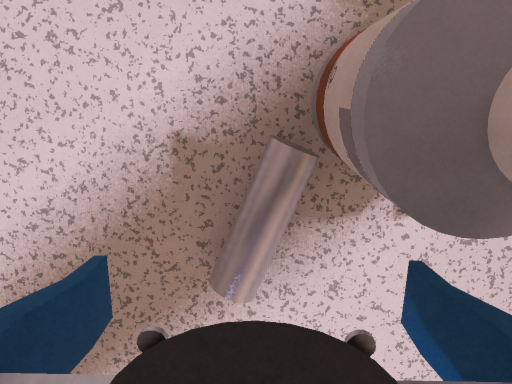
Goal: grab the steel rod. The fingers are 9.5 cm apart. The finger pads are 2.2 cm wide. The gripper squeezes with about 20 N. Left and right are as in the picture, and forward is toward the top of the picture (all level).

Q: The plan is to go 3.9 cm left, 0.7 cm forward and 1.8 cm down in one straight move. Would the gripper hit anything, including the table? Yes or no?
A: No
